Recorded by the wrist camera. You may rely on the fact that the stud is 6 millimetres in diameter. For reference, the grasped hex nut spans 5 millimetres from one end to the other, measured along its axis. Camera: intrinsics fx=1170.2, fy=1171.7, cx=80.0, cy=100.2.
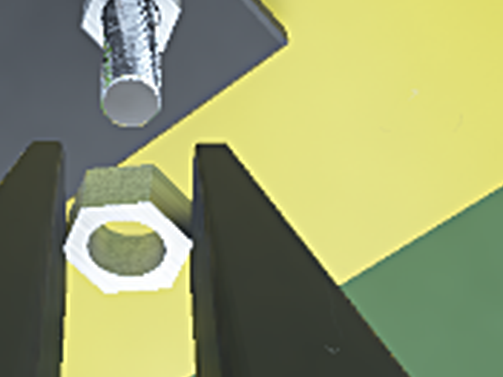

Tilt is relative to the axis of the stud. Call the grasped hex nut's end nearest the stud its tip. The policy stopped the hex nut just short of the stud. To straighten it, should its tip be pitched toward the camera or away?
Its tip should be pitched away from the camera.
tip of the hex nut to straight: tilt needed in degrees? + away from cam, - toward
+7°
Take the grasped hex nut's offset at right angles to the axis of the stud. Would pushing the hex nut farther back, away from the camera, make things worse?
Yes
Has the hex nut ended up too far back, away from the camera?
Yes
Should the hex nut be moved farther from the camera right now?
No
